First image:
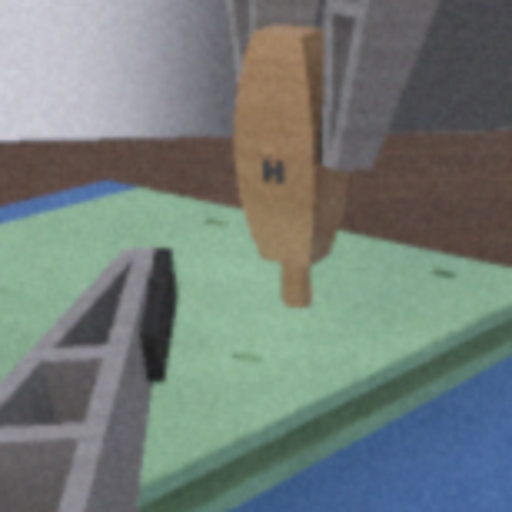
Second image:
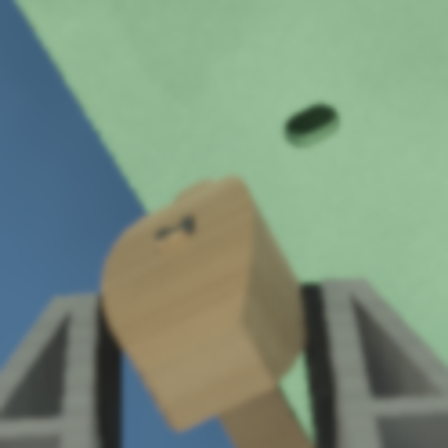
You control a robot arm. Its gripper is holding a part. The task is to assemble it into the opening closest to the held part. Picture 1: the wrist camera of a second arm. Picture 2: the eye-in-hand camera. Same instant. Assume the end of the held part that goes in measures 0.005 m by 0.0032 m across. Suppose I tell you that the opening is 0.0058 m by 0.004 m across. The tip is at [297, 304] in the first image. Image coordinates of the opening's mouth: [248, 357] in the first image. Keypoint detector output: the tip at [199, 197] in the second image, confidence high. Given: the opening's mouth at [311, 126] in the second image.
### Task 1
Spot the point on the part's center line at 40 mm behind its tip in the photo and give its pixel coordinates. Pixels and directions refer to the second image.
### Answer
[207, 361]
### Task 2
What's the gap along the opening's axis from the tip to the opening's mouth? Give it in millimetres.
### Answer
12 mm
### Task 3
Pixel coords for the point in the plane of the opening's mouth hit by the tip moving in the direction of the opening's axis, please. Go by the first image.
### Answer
[291, 378]
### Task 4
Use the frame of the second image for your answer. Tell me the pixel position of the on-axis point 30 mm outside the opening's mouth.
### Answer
[334, 265]
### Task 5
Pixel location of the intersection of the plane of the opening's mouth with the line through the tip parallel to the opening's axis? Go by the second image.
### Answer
[196, 144]
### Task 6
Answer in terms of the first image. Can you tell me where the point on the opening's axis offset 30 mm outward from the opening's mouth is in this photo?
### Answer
[260, 177]
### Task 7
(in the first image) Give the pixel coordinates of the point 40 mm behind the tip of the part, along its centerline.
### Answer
[288, 52]
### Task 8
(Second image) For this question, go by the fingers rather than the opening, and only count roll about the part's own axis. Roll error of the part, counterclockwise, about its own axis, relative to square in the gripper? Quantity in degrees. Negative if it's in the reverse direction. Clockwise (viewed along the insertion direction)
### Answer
+24
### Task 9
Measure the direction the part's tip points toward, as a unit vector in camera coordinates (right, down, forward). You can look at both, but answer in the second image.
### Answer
[0.06, -0.39, 0.92]
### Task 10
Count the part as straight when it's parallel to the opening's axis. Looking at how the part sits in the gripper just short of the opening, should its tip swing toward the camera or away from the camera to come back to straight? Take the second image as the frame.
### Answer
Its tip should swing 7° toward the camera.
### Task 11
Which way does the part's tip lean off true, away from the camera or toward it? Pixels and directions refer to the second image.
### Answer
Away
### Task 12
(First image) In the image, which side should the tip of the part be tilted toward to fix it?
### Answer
Left
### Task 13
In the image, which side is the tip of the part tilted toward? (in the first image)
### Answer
Right
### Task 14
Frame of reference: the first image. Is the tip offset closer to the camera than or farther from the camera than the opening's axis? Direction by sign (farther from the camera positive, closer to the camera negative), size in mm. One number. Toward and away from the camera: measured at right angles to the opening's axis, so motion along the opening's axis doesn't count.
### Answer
-9
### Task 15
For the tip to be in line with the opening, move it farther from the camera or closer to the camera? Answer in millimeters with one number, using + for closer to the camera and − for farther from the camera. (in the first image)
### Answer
-9
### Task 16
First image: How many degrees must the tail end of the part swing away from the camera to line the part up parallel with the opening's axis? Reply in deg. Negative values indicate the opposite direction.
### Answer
+4
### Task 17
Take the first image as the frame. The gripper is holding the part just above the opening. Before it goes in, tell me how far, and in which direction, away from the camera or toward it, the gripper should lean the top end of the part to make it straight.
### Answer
4 degrees, away from the camera
